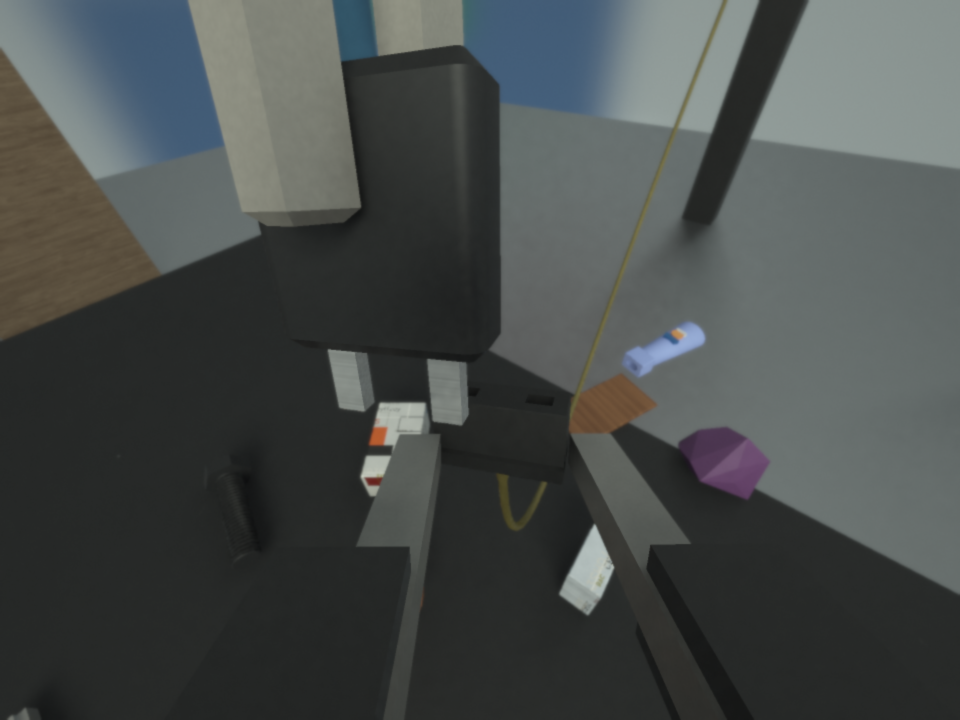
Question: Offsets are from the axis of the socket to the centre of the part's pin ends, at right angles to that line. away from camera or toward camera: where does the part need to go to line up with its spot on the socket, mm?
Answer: away from camera, 25 mm
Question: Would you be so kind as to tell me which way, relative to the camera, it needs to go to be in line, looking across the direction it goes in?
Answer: Away from the camera
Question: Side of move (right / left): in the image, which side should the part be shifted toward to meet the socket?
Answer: Right
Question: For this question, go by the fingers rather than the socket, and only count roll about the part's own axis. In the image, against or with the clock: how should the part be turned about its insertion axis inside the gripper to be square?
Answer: with the clock
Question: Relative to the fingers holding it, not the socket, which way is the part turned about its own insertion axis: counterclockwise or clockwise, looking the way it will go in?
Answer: Counterclockwise
